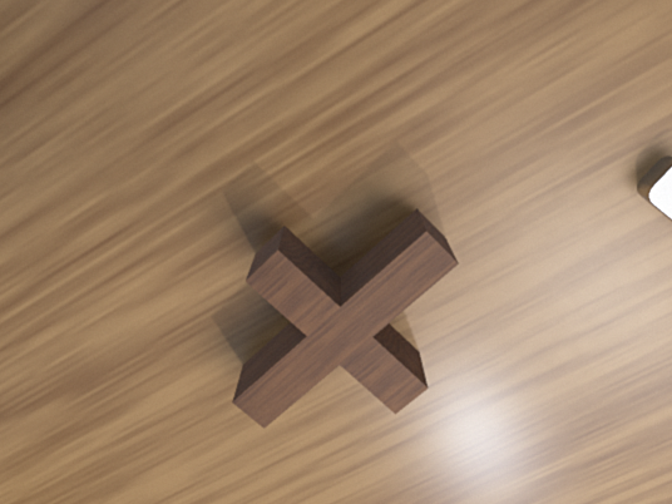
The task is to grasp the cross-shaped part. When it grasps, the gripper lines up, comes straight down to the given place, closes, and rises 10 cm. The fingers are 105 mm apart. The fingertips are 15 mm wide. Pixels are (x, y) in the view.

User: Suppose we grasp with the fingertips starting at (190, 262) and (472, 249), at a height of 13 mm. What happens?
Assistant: It's held firmly, and lifts cleanly.
